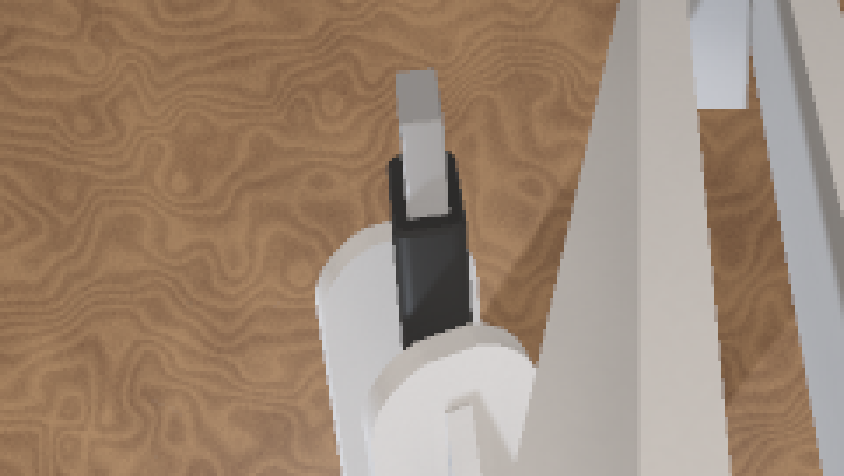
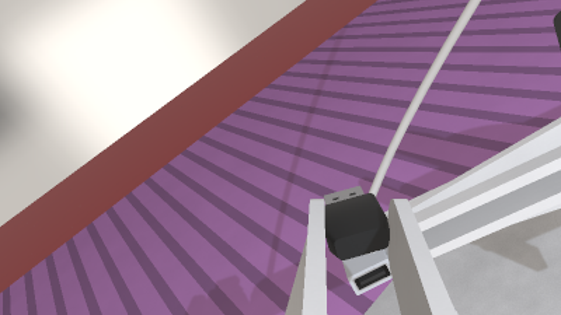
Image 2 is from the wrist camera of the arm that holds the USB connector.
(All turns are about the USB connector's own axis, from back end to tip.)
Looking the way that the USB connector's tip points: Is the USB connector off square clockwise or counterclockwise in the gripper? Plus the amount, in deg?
14 degrees counterclockwise

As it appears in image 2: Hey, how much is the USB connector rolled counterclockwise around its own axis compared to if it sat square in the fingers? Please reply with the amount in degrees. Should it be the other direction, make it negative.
14

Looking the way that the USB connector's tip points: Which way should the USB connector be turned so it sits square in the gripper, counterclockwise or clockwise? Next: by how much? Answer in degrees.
14 degrees clockwise

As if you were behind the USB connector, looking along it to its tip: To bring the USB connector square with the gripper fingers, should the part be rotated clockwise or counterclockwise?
clockwise
